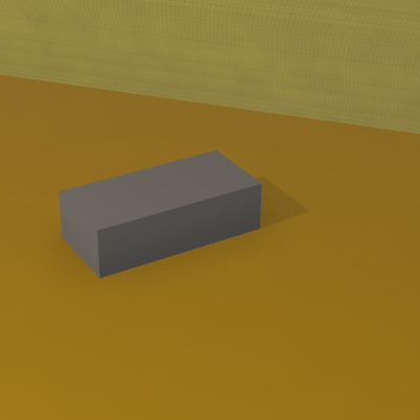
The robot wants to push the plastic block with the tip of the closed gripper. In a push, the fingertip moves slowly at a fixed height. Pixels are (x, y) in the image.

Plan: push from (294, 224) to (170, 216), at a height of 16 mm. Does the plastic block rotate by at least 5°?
Yes
